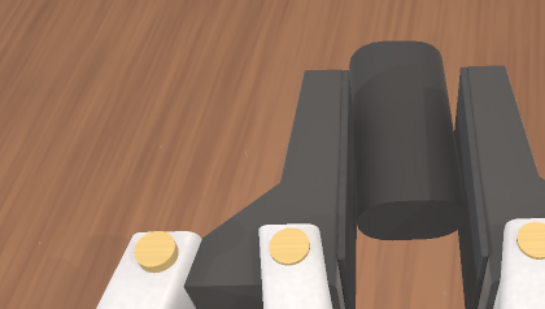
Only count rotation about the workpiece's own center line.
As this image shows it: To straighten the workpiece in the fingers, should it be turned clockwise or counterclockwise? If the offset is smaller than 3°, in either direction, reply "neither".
counterclockwise
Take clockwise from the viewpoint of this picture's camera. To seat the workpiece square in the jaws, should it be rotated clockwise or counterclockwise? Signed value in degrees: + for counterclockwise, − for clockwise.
4
